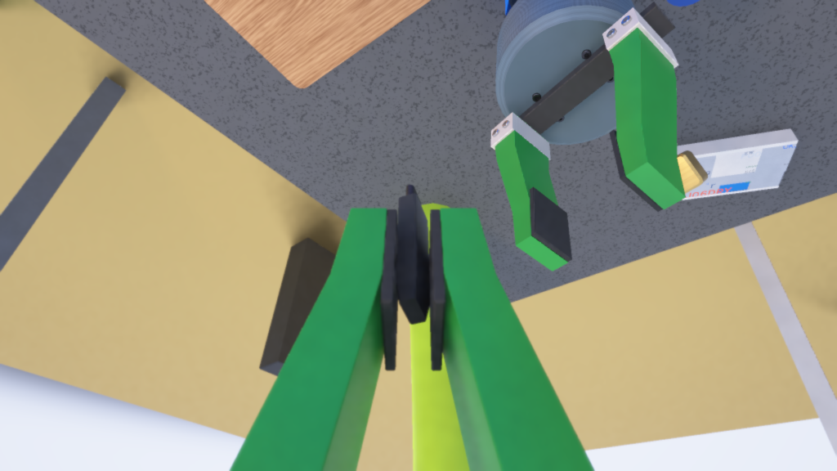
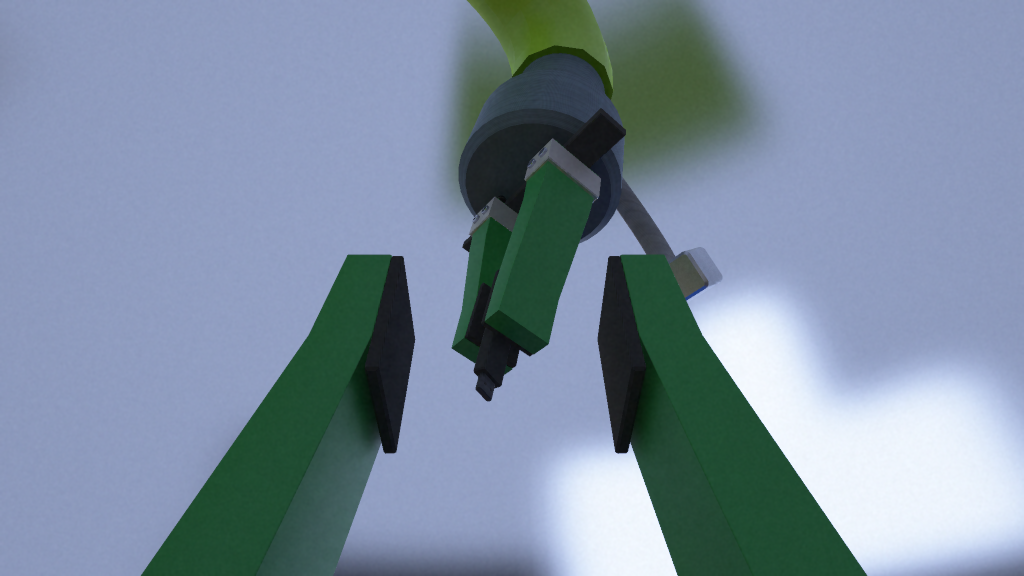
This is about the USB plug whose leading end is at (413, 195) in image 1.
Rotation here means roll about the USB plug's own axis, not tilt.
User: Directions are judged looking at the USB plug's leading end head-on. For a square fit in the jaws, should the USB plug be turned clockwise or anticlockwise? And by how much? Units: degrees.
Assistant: anticlockwise, 19 deg
